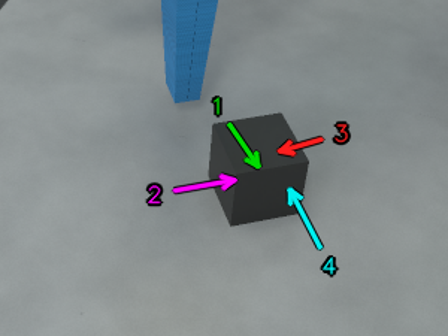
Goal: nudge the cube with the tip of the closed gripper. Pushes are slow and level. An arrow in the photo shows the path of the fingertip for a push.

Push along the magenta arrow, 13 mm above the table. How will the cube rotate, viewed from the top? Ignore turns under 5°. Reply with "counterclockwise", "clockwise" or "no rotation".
no rotation
